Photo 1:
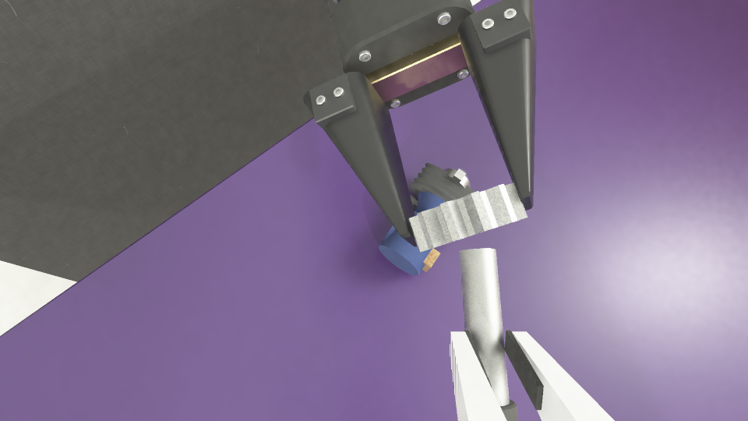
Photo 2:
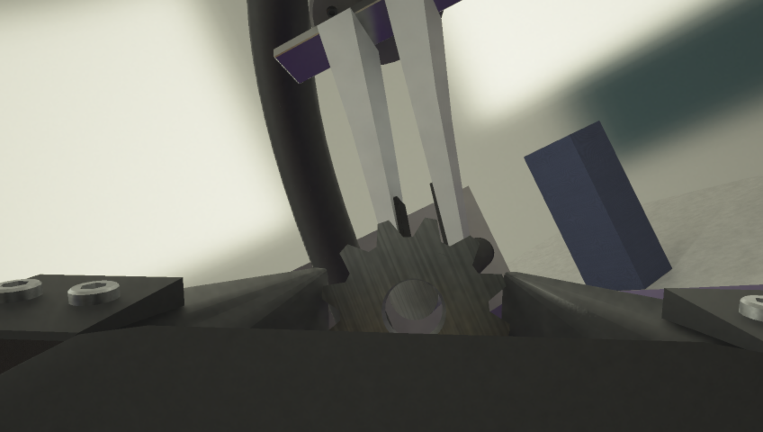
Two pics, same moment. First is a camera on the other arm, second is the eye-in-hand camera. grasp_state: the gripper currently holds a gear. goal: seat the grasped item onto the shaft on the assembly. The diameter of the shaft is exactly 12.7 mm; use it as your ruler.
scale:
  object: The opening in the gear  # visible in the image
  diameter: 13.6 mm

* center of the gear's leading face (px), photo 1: (472, 235)
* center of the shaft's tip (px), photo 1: (477, 250)
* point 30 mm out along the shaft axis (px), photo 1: (470, 168)
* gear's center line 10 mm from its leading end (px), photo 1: (463, 209)
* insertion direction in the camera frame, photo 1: [0.03, 0.98, -0.21]
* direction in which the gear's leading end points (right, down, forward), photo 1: [0.30, 0.94, -0.14]
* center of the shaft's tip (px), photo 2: (413, 294)
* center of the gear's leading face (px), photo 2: (413, 308)
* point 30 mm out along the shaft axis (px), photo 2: (374, 319)
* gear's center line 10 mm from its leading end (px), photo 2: (413, 310)
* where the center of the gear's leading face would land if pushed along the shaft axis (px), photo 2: (419, 304)
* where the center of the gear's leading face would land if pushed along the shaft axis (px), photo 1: (473, 251)

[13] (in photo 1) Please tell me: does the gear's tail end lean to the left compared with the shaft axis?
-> yes

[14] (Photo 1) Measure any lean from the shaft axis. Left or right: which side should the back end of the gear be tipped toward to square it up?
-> Right

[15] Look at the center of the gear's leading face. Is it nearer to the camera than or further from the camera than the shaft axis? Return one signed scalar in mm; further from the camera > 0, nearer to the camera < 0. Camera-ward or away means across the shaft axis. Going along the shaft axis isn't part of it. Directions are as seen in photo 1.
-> 2.4

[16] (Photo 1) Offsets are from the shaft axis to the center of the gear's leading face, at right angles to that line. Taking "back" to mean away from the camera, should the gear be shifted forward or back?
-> forward

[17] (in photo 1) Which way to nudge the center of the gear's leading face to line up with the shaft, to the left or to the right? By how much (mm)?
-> 1.3 mm right

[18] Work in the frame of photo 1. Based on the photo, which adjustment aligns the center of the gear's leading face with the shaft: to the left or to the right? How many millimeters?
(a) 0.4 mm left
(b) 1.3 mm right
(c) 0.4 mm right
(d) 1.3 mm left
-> b

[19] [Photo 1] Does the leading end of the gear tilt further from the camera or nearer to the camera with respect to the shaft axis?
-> further

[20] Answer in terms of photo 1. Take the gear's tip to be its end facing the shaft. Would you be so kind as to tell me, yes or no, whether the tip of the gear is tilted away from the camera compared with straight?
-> Yes

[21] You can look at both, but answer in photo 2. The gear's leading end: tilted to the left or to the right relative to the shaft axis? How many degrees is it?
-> 14° left

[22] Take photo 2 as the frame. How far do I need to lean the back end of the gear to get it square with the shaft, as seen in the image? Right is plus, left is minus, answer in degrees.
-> -14°
